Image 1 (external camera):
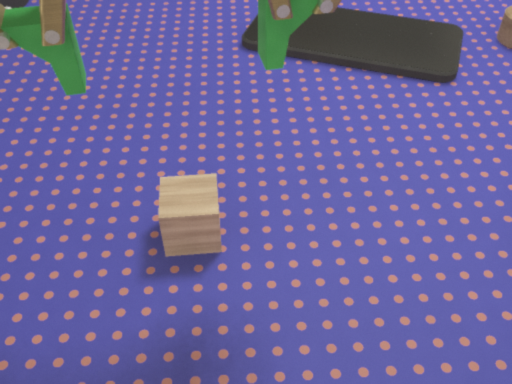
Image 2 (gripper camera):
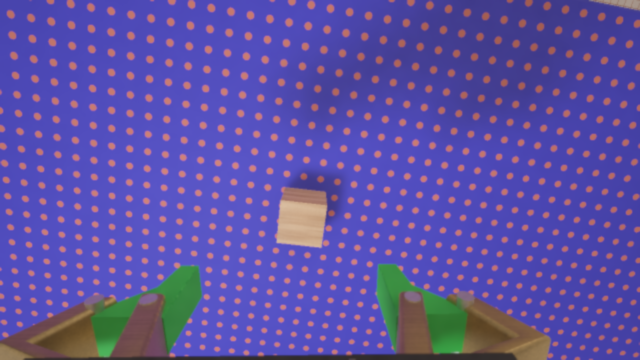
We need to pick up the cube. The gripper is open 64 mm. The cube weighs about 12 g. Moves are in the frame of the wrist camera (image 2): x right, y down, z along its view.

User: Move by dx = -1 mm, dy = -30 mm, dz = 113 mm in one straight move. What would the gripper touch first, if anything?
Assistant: The table
